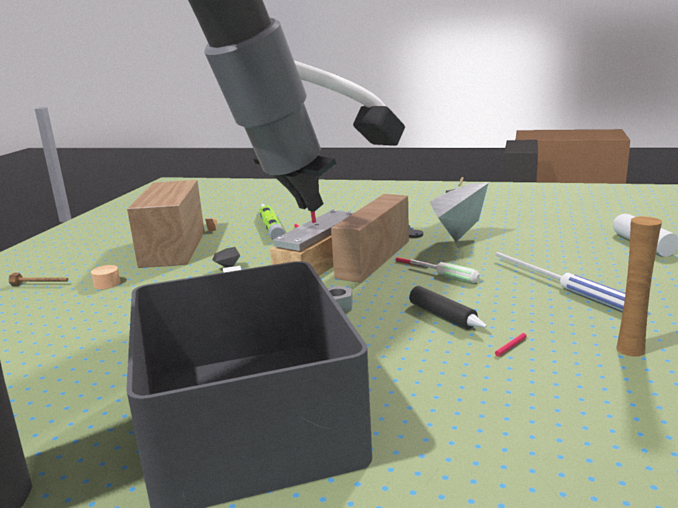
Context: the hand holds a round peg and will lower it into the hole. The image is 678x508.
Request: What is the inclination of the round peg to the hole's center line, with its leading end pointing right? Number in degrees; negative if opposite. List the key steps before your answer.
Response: Leading end at (314, 222)
10 mm back along its center line: (312, 212)
If it were straight, that would be at (313, 212)
The difference has a component of 0.5 px left
At about 1.0 px/mm, that's 0.5 / 1.0 = 0.5 mm
Its rear end leans asin(0.5 / 10) = 3° that way, so its leading end points right
Answer: 3
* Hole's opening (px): (316, 224)
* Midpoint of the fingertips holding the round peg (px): (311, 206)
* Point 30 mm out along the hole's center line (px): (314, 196)
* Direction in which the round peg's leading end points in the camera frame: [0.11, 0.94, 0.34]
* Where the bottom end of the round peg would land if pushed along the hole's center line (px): (314, 225)
